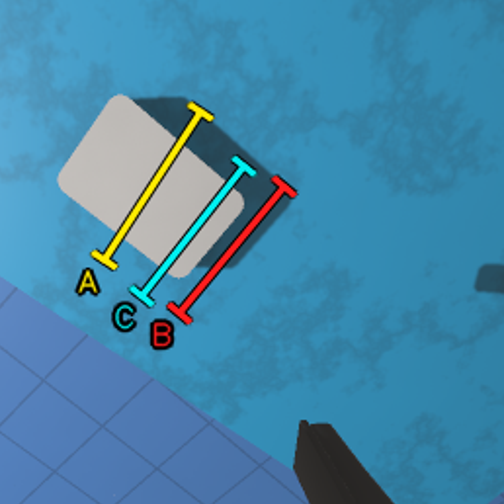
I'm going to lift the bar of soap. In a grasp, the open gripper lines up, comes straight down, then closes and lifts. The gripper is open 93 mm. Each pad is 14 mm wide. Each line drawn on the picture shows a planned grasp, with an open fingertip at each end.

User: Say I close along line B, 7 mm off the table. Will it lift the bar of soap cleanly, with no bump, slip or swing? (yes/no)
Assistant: no
